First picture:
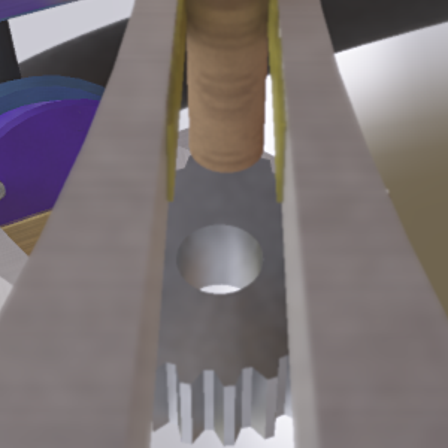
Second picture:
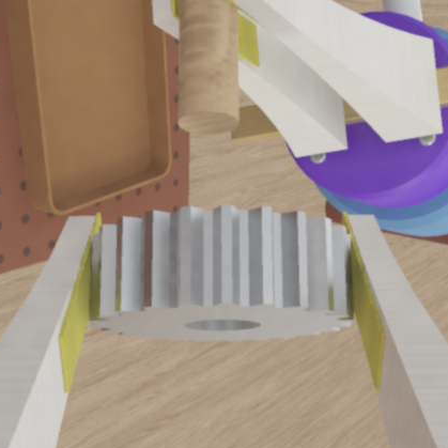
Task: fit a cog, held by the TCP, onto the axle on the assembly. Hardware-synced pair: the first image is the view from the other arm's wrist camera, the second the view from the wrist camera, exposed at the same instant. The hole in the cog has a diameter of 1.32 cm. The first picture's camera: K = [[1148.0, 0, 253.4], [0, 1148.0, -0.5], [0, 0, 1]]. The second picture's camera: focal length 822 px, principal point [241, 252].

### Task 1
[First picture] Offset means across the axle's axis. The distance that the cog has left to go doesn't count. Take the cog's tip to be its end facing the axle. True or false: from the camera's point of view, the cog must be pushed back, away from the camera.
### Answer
True
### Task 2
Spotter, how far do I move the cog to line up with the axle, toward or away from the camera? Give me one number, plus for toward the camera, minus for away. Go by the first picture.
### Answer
-3.0 mm
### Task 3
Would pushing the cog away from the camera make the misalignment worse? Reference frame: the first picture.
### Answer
No
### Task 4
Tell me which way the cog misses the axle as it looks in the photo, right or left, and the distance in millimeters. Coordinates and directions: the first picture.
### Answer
Left, 1.0 millimeters
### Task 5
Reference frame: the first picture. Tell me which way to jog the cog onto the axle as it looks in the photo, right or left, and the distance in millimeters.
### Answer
Right, 1.0 millimeters
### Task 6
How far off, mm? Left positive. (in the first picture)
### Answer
1.0 mm
